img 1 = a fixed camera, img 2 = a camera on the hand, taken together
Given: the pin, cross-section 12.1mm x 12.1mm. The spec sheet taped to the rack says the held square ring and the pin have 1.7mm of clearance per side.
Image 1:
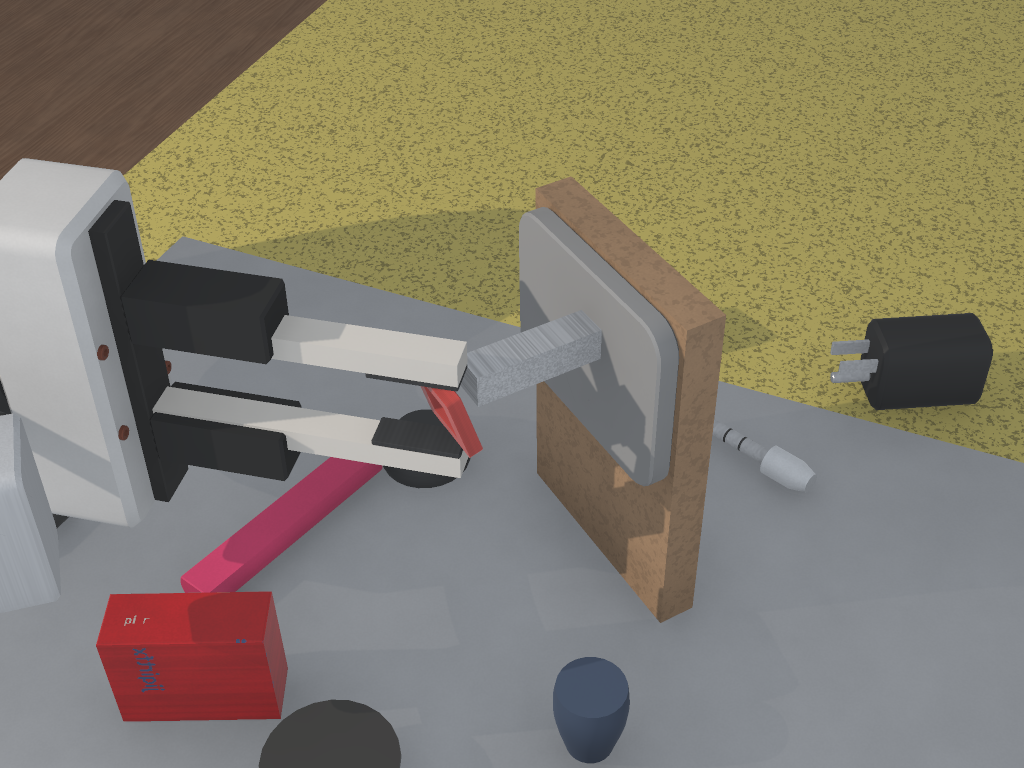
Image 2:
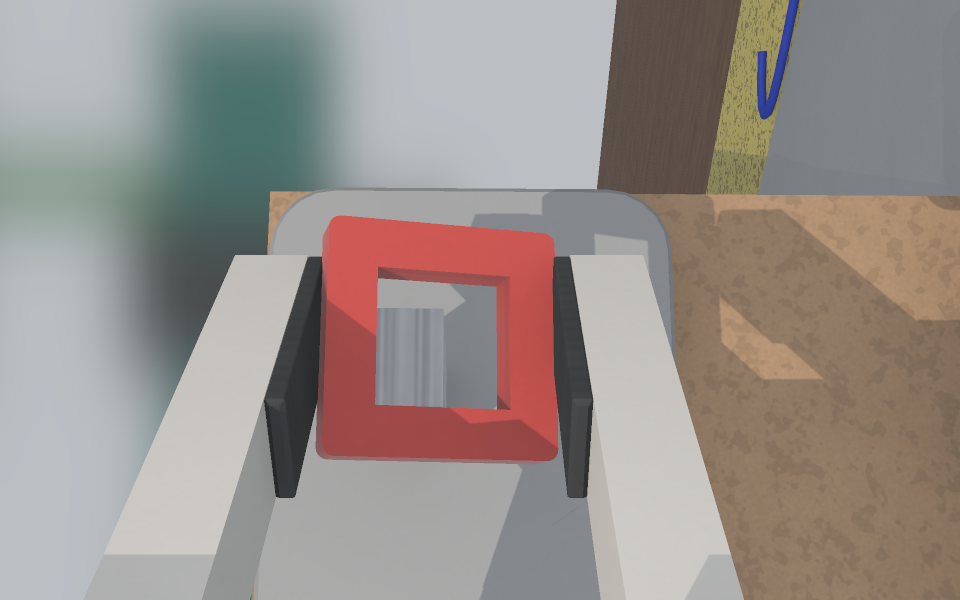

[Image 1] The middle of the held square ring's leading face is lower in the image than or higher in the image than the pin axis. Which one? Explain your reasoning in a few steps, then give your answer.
Leading end at x=452, y=400, pin at x=468, y=381
Gap along the axis ≈ 5.9 mm
Pushed straight on, it lands at x=469, y=393
Its miss has a component of 11.6 px down in the image
Scale that way ≈ 3.17 px/mm
Offset = 11.6 / 3.17 = 3.7 mm
So: Lower
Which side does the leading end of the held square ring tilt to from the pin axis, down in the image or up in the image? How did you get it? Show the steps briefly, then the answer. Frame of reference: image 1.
Leading end at x=452, y=400
10 mm back along its center line: x=425, y=417
If it were straight, that would be at x=424, y=411
The difference has a component of 6.2 px down in the image
At about 3.19 px/mm, that's 6.2 / 3.19 = 1.9 mm
Its tail end leans asin(1.9 / 10) = 11° that way, so its leading end points up in the image
So: Up
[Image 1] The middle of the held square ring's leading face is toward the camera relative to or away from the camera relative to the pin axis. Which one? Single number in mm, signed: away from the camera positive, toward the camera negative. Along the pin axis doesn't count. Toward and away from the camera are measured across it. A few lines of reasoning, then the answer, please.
Leading end at x=452, y=400, pin at x=468, y=381
Gap along the axis ≈ 5.9 mm
Pushed straight on, it lands at x=469, y=393
Its miss has a component of 3.6 px away from the camera
Scale that way ≈ 1.05 px/mm
Offset = 3.6 / 1.05 = 3.4 mm
So: 3.4
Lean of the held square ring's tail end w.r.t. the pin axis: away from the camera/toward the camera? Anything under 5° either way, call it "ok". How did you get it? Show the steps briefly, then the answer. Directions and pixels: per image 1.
If it were straight, the held square ring would be seen about 72° from end-on
It's seen about 82° from end-on
Its tail end leans 82 - 72 = 10° away from the camera, so its leading end points toward the camera
So: Away
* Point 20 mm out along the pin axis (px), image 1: x=411, y=403
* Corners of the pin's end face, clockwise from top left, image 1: x=458, y=356, x=476, y=378, x=478, y=407, x=460, y=384
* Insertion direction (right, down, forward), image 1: [0.87, -0.34, 0.36]
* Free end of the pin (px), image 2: x=393, y=356
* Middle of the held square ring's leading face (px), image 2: x=433, y=346
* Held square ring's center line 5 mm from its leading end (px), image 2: x=444, y=338
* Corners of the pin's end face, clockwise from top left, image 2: x=345, y=307, x=443, y=308, x=442, y=406, x=342, y=406
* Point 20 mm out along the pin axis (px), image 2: x=382, y=323
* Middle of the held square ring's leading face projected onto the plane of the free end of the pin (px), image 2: x=434, y=355
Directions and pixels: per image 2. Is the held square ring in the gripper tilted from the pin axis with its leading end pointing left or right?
Left
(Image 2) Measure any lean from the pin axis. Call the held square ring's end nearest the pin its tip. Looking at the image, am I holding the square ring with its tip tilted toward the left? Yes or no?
Yes
